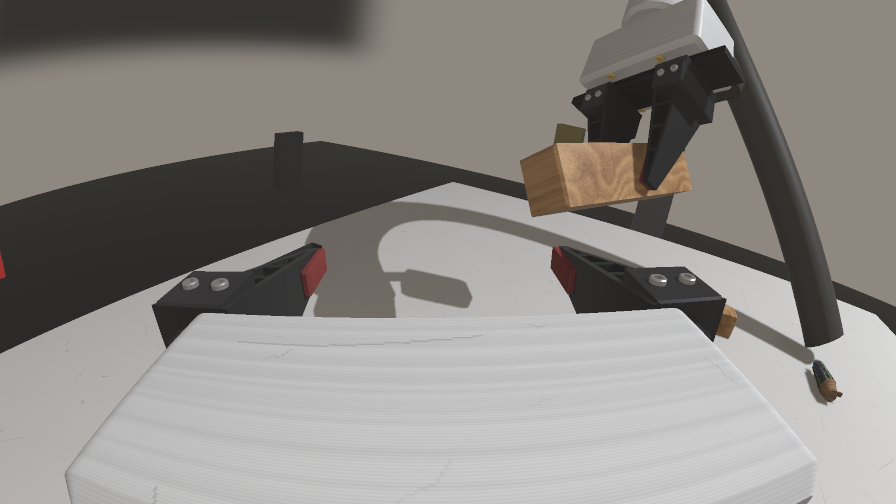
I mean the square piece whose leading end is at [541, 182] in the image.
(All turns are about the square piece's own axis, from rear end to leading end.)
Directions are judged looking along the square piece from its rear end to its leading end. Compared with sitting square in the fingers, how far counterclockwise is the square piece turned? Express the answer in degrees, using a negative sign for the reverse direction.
-7
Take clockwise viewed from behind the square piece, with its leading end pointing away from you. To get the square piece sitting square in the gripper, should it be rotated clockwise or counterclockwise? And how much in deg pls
Counterclockwise, 7°
